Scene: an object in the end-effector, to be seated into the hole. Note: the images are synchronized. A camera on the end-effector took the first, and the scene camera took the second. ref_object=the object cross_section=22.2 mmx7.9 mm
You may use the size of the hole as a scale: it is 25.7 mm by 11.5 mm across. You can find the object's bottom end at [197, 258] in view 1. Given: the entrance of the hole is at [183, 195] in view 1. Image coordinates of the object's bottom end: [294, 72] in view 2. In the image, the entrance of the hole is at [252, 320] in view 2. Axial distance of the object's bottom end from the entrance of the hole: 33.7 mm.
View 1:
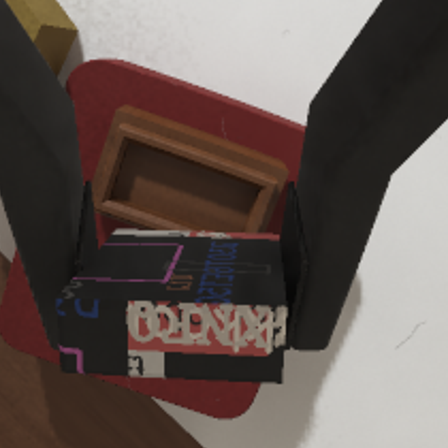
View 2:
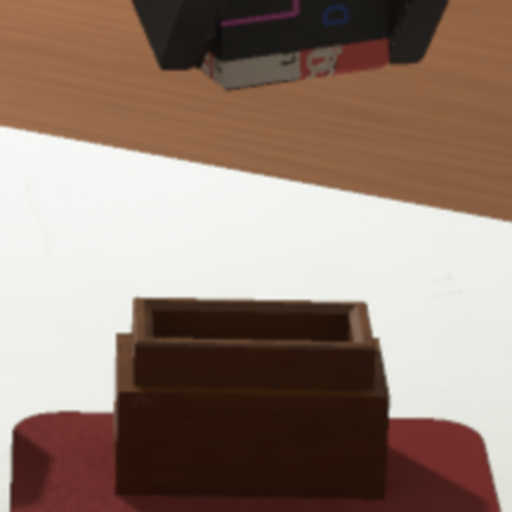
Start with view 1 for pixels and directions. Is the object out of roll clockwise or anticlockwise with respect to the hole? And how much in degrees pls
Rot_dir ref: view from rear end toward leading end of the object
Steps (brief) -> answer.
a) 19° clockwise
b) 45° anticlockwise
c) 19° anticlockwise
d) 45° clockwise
Across its leading end, its midline runs from [123, 256] to [272, 261]
Matched to the hole, that would run from [126, 232] to [266, 284]
So it's rolled about 19° anticlockwise
Final answer: c
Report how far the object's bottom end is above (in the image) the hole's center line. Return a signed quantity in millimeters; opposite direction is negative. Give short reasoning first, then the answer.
Leading end at [197, 258], hole at [183, 195]
Gap along the axis ≈ 33.7 mm
Pushed straight in, it lands at [202, 207]
Its miss has a component of 11.6 px toward the bottom of the picture
Scale that way ≈ 5.33 px/mm
Offset = 11.6 / 5.33 = 2.2 mm
Final answer: -2.2
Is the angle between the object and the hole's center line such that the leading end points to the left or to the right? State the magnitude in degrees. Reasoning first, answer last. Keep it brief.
Leading end at [197, 258]
30 mm back along its center line: [171, 336]
If it were straight, that would be at [188, 343]
The difference has a component of 17.6 px to the left
At about 10.18 px/mm, that's 17.6 / 10.18 = 1.7 mm
Its rear end leans asin(1.7 / 30) = 3° that way, so its leading end points to the right
Final answer: 3° right
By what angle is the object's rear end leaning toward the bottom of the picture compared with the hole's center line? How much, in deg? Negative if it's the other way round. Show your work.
Leading end at [197, 258]
30 mm back along its center line: [171, 336]
If it were straight, that would be at [188, 343]
The difference has a component of 6.3 px toward the top of the picture
At about 9.39 px/mm, that's 6.3 / 9.39 = 0.7 mm
Its rear end leans asin(0.7 / 30) = 1° that way, so its leading end points toward the bottom of the picture
Final answer: -1
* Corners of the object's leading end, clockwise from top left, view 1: [122, 233], [273, 238], [271, 283], [123, 278]
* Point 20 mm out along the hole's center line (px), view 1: [177, 220]
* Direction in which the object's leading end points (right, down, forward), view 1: [0.11, -0.35, 0.93]
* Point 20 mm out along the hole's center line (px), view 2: [258, 173]
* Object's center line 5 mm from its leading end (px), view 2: [293, 33]
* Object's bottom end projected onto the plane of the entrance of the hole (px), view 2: [283, 324]
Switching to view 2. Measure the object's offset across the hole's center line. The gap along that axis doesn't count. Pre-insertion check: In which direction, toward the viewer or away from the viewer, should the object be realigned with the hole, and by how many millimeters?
Away from the viewer, 0.7 mm
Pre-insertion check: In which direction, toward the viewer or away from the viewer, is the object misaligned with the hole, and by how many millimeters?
Toward the viewer, 0.7 mm
